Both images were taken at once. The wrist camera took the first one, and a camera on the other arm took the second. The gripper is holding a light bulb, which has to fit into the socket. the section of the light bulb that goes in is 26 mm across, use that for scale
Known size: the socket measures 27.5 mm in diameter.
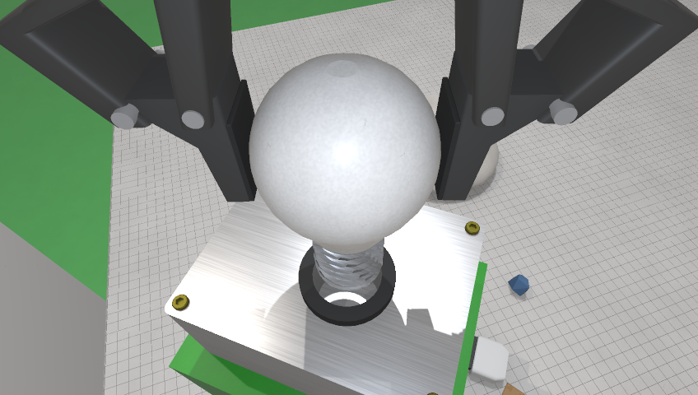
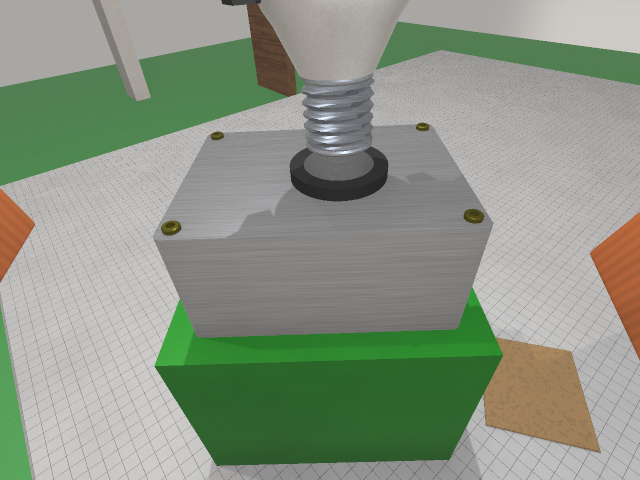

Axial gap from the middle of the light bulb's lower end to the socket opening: 6.9 mm
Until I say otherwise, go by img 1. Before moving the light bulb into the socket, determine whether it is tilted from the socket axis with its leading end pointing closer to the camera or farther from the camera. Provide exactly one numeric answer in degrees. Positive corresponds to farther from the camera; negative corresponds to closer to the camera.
-4
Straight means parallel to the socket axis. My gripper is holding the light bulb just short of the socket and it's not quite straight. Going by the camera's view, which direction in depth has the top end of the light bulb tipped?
Away from the camera
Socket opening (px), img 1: x=347, y=273
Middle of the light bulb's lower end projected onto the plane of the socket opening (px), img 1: x=349, y=270
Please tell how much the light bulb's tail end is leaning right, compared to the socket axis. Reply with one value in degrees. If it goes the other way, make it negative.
0
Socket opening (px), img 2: x=338, y=162
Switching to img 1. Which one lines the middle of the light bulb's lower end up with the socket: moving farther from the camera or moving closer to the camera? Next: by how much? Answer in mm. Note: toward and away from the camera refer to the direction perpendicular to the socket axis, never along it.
1.3 mm closer
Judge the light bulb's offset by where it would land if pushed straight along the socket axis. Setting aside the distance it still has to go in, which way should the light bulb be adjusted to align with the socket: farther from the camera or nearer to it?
Nearer
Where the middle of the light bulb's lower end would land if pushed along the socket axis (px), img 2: x=339, y=160
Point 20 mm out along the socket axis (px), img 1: x=345, y=247
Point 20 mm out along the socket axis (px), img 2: x=338, y=112
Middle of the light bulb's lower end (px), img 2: x=339, y=144
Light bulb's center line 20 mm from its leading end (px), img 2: x=337, y=89
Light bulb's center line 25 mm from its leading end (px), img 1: x=347, y=222
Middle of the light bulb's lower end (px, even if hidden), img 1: x=348, y=262
